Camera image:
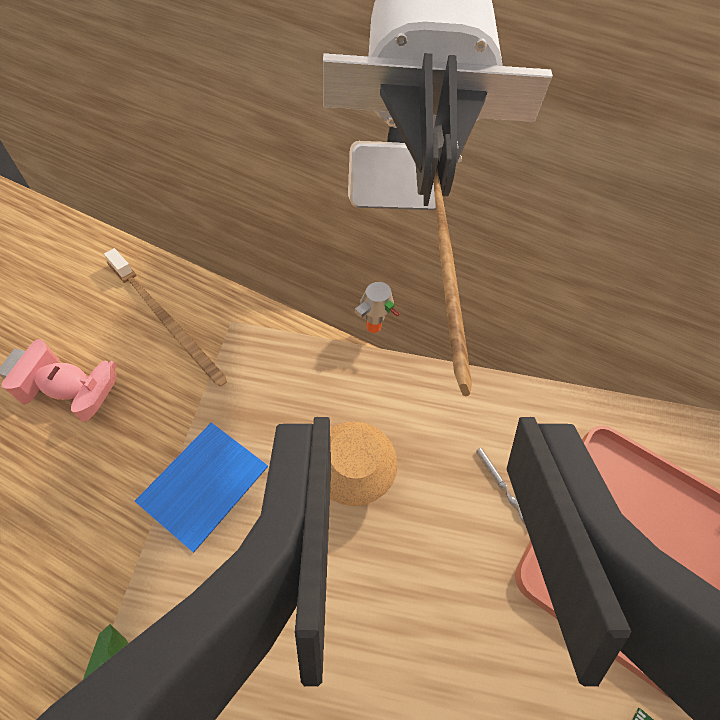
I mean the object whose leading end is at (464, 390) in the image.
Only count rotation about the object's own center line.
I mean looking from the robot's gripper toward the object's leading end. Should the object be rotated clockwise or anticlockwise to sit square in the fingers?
Anticlockwise
